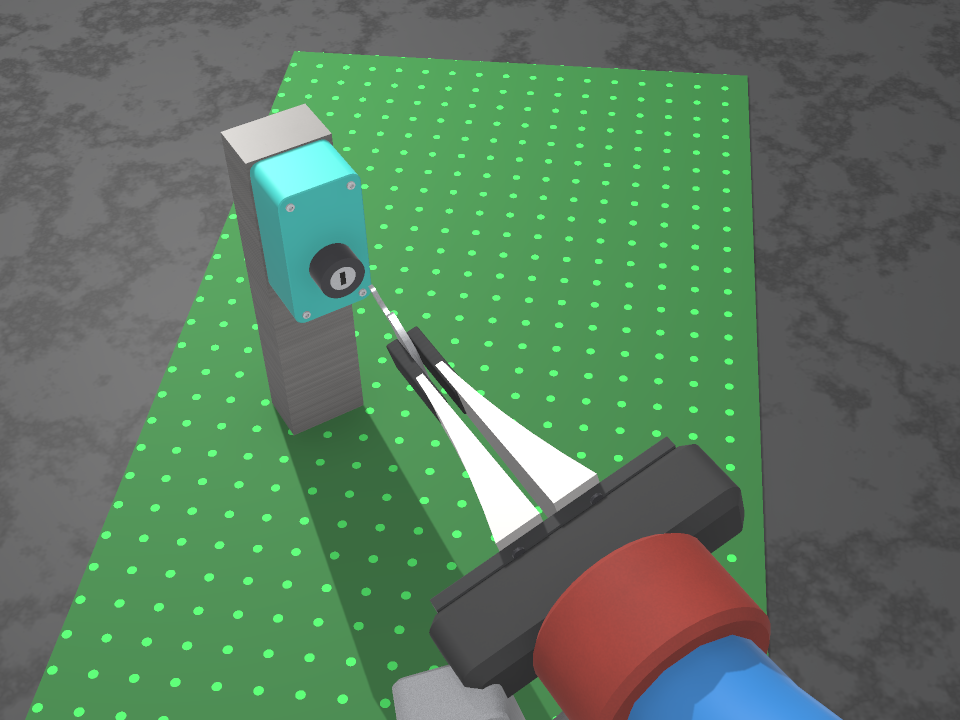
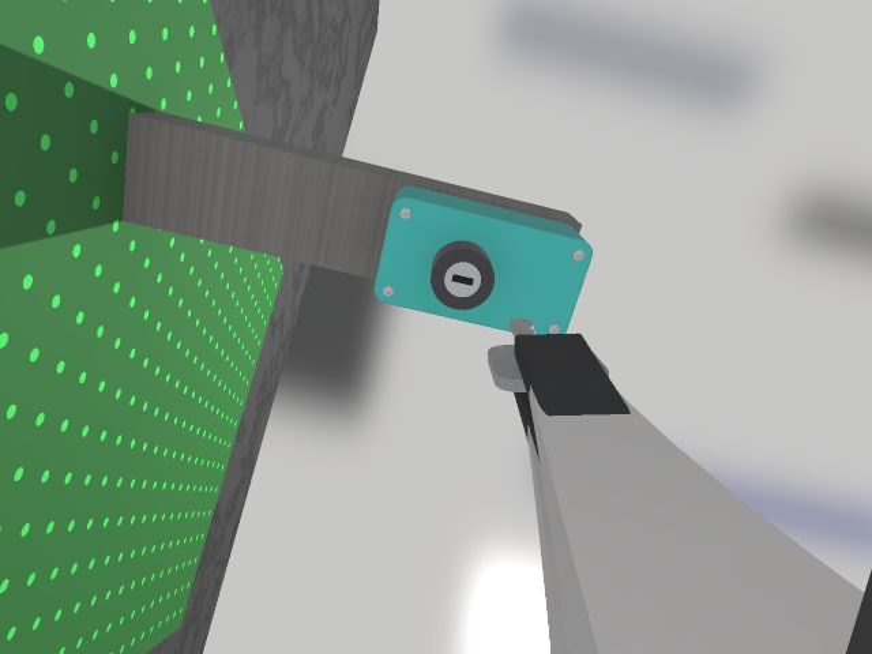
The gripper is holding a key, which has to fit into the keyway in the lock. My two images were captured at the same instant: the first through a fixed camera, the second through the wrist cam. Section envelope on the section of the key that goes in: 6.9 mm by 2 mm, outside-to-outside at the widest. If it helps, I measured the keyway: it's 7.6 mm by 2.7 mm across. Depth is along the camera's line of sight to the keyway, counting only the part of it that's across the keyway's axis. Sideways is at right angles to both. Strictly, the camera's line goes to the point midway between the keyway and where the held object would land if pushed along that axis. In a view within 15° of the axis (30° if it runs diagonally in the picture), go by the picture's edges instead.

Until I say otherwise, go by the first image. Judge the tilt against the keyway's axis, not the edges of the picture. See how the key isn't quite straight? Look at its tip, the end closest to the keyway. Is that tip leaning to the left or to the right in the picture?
Right

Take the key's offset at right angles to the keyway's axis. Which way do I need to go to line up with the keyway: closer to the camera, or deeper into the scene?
Deeper into the scene.

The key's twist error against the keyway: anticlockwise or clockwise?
The twist error is anticlockwise.

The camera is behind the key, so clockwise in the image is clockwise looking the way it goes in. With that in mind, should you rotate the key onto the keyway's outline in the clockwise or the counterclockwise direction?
Rotate it in the clockwise direction.

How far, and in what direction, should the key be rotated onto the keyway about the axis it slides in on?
15 degrees clockwise
